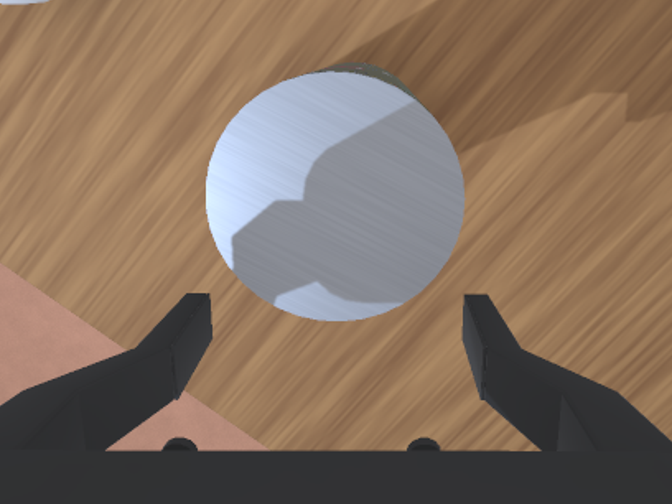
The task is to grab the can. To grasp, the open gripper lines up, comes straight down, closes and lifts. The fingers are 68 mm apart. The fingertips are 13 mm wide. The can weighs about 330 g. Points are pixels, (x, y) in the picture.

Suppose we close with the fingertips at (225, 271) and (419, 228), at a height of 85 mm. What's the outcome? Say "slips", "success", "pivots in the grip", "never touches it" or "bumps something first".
bumps something first
